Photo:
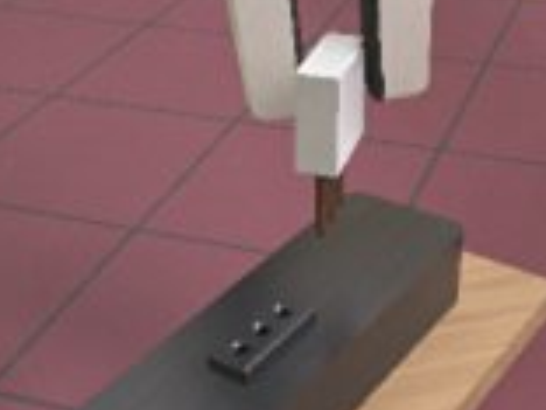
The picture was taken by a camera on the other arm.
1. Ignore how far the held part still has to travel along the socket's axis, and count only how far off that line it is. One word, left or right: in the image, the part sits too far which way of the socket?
right

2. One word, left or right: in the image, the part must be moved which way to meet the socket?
left

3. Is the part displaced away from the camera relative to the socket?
Yes

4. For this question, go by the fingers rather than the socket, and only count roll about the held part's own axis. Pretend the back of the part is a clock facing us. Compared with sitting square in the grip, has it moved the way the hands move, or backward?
It has moved the way the hands move, 29°.

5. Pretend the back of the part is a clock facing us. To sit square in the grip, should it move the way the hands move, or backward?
It should move backward, 29°.

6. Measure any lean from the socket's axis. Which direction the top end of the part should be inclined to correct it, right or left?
It should be inclined to the left.

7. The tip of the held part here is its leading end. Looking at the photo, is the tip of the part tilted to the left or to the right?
To the left.

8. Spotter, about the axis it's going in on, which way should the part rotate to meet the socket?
Clockwise

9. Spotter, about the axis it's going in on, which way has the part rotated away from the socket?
Counterclockwise

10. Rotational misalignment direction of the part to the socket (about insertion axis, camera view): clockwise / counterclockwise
counterclockwise
